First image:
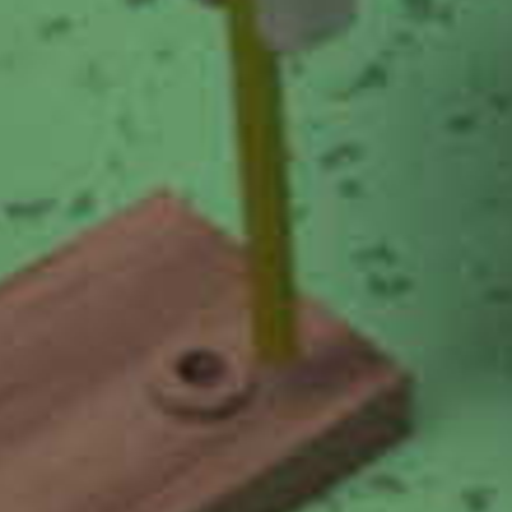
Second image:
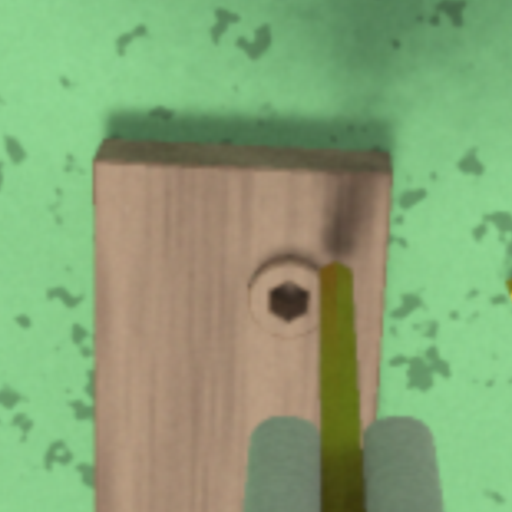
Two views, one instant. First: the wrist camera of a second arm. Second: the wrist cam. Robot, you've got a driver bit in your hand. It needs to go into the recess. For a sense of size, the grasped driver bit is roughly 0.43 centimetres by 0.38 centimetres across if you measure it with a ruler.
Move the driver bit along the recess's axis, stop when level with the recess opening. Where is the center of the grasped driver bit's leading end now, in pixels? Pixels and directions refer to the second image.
(335, 268)

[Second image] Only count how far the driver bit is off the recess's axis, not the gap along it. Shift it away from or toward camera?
Away

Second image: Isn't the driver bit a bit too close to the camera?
Yes

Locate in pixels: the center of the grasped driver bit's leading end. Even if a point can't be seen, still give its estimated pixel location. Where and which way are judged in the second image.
(335, 276)

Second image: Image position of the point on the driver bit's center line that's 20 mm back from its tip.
(338, 360)

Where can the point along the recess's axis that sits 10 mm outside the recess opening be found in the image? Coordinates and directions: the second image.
(286, 337)

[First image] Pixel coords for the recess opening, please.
(201, 365)

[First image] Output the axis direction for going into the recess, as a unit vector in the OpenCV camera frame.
[-0.05, 0.62, 0.78]

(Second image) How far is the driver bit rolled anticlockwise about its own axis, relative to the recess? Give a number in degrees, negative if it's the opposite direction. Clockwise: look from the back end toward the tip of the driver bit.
3

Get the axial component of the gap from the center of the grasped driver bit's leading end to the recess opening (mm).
2.5

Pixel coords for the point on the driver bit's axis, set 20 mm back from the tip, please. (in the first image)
(264, 187)

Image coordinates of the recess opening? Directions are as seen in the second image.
(288, 301)

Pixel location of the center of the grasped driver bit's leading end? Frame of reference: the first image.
(277, 353)

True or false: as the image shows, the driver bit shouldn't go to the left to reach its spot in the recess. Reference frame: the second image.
False

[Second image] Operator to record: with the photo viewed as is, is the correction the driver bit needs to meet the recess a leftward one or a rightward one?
Leftward

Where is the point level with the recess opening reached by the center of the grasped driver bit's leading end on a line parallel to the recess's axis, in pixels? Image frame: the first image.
(277, 372)

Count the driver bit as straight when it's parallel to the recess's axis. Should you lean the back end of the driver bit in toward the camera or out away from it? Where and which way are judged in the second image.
toward

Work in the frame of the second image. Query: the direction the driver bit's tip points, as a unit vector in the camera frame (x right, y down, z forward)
[0.00, -0.39, 0.92]

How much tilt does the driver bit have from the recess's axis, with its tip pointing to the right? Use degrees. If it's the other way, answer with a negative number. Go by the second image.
0

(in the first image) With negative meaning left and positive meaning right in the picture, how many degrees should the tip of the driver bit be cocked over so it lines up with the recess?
-2°

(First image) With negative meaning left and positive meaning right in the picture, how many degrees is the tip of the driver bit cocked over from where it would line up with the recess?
2°
